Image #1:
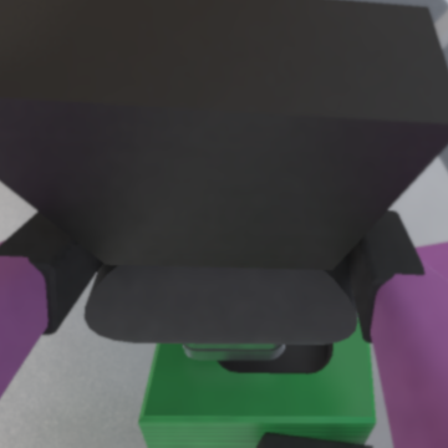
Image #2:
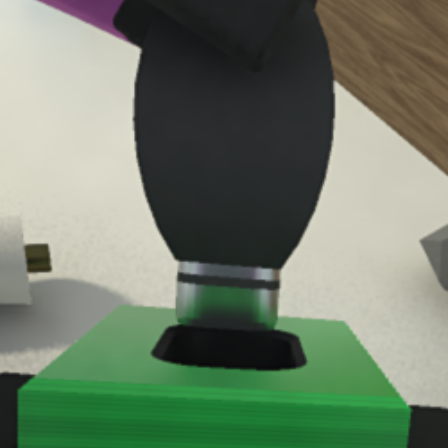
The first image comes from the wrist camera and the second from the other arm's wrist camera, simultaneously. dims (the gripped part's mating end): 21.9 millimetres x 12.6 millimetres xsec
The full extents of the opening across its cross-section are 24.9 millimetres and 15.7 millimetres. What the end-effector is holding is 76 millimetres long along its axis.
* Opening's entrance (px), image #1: [275, 334]
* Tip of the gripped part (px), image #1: [236, 333]
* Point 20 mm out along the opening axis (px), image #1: [280, 289]
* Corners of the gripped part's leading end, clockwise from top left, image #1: [193, 308], [284, 309], [282, 360], [184, 360]
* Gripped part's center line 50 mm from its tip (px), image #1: [224, 184]
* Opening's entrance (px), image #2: [232, 344]
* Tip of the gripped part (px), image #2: [228, 318]
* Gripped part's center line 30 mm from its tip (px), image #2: [242, 90]
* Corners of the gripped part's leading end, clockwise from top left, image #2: [188, 306], [270, 312], [275, 332], [174, 325]
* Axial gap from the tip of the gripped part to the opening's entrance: 1.8 mm
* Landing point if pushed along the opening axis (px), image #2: [227, 331]
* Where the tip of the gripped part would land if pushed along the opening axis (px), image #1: [236, 337]

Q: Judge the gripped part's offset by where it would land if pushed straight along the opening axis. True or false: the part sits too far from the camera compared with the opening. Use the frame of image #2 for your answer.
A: True

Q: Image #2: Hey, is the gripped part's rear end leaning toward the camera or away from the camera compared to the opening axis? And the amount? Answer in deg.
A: Away, 2.3°
